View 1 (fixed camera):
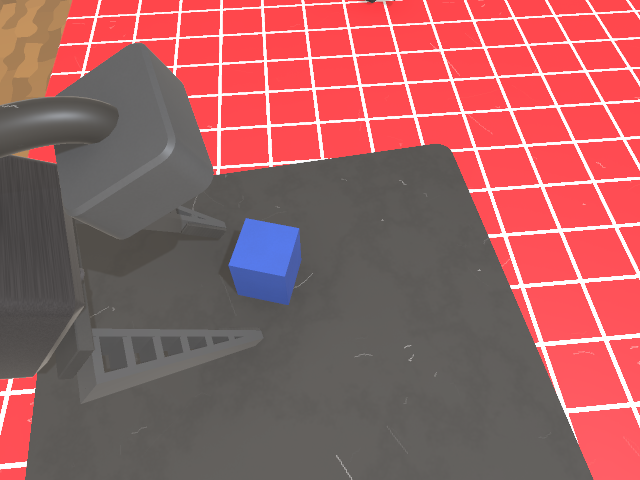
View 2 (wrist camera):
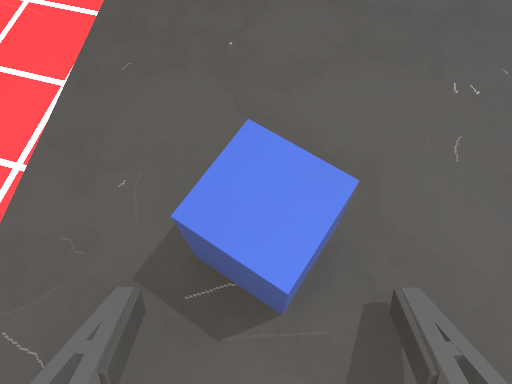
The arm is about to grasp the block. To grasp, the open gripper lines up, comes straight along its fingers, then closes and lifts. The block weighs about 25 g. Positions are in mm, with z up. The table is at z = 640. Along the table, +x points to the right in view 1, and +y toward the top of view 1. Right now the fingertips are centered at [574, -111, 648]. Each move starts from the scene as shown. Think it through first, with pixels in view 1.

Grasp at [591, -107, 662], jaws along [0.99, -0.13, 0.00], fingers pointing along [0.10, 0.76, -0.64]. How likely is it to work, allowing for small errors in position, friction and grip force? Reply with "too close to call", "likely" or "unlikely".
Open fingertips: [209, 252] and [327, 266]
Their height above the table: 22 mm
Way in: clear.
The fingers overlap it by 18 mm from their tips.
Width at the pads: 29 mm
Once gripped, the pads press on it head-on.
Weight: about 25 g
Center of mass: [267, 262]
The pads can hold that.
Answer: likely

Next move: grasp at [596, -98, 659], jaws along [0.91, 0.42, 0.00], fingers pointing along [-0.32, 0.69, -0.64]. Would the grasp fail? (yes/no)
Open fingertips: [223, 269] and [330, 227]
Their height above the table: 19 mm
Way in: clear.
The fingers overlap it by 27 mm from their tips.
Width at the pads: 40 mm
Once gripped, the pads press on it head-on.
Weight: about 25 g
Center of mass: [267, 262]
The pads can hold that.
Answer: no

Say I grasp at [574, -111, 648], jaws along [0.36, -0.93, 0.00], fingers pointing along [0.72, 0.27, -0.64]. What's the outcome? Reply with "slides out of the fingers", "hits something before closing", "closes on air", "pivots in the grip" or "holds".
Open fingertips: [223, 234] and [255, 330]
Their height above the table: 8 mm
Way in: clear.
The fingers overlap it by 7 mm from their tips.
They meet a corner or a slope.
That's too steep for friction to hold.
Answer: slides out of the fingers

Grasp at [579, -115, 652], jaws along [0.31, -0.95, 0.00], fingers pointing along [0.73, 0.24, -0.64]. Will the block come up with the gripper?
Open fingertips: [233, 235] and [260, 336]
Their height above the table: 12 mm
Way in: clear.
The fingers overlap it by 10 mm from their tips.
They meet a corner or a slope.
That's too steep for friction to hold.
Answer: No

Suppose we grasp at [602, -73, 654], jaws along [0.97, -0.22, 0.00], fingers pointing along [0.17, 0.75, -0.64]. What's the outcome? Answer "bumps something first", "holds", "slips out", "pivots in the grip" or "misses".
Open fingertips: [239, 204] and [345, 224]
Their height above the table: 14 mm
Way in: clear.
The fingers overlap it by 34 mm from their tips.
Width at the pads: 26 mm
Once gripped, the pads press on it head-on.
Weight: about 25 g
Center of mass: [267, 262]
The pads can hold that.
Answer: holds

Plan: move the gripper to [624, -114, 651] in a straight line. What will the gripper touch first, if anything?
Path of the gripper's tip: [238, 280] to [331, 282]
Height above the table: 8 mm to 11 mm
After 28 mm, a finger hits the block at [250, 236].
Answer: The block

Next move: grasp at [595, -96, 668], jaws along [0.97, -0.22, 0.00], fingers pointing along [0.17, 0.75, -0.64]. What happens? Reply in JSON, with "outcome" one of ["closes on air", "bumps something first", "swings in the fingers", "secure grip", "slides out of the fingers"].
Open fingertips: [219, 225] and [334, 247]
Their height above the table: 28 mm
Way in: clear.
The fingers overlap it by 13 mm from their tips.
Width at the pads: 28 mm
Once gripped, the pads press on it head-on.
Weight: about 25 g
Center of mass: [267, 262]
The pads can hold that.
Answer: {"outcome": "secure grip"}

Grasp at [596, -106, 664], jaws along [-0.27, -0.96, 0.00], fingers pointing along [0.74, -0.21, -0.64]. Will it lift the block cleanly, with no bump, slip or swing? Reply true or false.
Open fingertips: [257, 309] and [295, 209]
Their height above the table: 24 mm
Way in: clear.
The fingers overlap it by 19 mm from their tips.
Width at the pads: 28 mm
Once gripped, the pads press on it head-on.
Weight: about 25 g
Center of mass: [267, 262]
The pads can hold that.
Answer: true
